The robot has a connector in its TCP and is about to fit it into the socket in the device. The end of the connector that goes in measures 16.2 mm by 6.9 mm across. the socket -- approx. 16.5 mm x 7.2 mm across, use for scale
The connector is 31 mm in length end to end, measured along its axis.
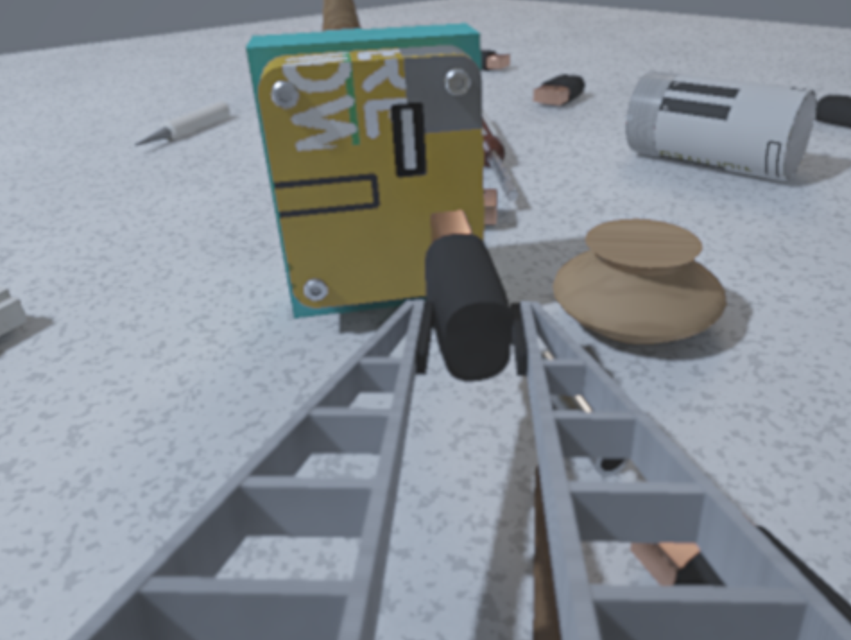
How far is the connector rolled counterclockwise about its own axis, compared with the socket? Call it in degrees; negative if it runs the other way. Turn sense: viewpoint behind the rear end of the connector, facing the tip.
-1.4

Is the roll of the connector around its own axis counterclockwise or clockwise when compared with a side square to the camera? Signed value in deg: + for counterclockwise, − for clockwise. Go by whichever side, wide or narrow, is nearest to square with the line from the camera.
-15.4

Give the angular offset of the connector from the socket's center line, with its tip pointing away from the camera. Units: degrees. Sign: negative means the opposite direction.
-5.7

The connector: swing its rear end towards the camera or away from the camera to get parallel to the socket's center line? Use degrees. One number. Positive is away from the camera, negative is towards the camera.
-5.7

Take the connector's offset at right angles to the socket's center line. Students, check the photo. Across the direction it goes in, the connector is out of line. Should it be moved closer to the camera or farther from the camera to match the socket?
Closer

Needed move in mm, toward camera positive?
17 mm

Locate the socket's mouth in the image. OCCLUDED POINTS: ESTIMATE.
[409, 140]

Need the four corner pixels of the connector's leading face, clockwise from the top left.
[430, 212], [464, 209], [463, 277], [431, 280]

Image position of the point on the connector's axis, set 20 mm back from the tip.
[466, 304]

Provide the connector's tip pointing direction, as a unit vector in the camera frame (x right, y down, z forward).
[-0.18, -0.56, 0.81]

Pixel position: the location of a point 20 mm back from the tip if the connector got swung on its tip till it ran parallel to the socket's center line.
[466, 294]

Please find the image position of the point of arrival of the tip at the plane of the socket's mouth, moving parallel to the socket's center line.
[432, 208]
